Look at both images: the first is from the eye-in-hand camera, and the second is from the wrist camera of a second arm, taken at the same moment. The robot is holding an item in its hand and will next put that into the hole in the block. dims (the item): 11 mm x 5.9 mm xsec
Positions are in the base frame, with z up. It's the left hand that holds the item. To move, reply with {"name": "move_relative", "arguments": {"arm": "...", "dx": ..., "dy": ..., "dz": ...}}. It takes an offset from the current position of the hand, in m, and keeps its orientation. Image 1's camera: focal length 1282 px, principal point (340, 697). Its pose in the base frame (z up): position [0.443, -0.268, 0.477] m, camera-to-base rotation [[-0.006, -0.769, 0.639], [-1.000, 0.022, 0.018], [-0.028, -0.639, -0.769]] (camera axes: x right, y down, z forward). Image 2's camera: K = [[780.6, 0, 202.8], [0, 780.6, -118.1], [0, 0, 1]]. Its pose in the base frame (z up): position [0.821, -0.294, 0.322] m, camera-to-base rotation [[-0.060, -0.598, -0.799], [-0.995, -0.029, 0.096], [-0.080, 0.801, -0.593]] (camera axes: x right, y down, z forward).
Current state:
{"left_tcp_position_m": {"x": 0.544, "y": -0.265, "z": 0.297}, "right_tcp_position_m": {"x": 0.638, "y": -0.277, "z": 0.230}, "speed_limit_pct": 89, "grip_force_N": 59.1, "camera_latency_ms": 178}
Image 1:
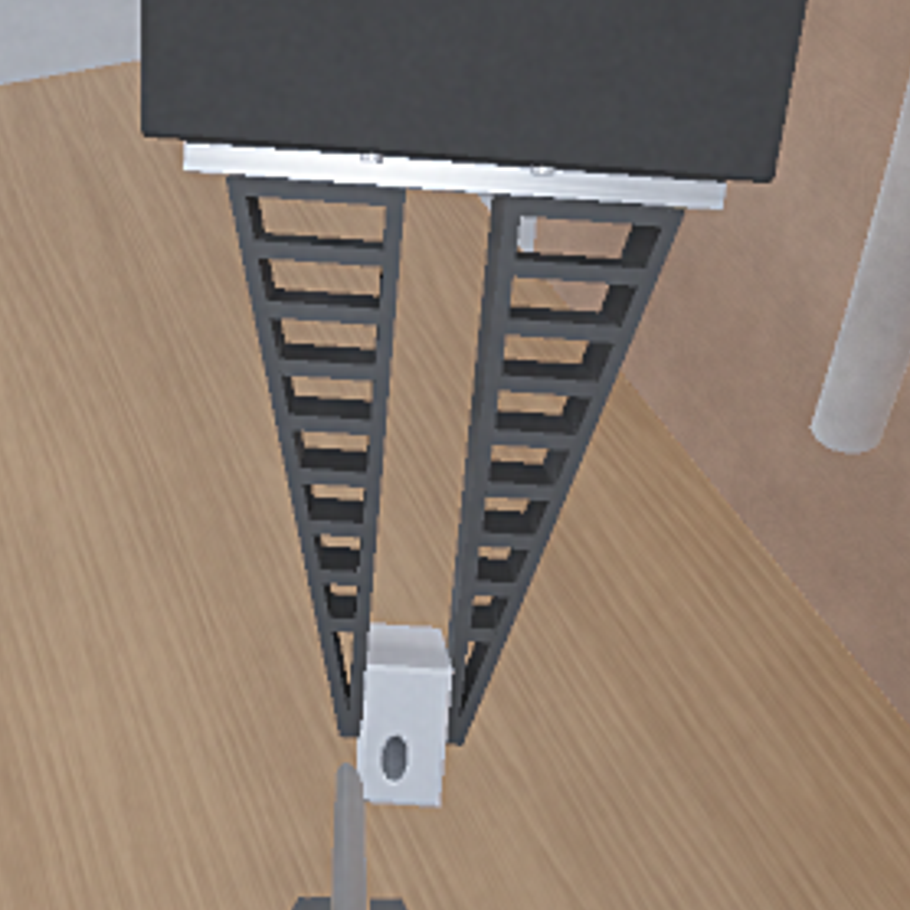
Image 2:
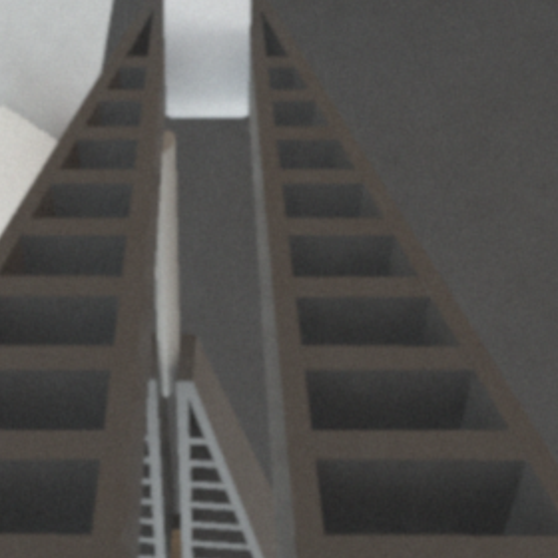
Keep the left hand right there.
{"name": "move_relative", "arguments": {"arm": "left", "dx": 0.000, "dy": 0.000, "dz": 0.000}}

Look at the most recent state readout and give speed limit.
89%
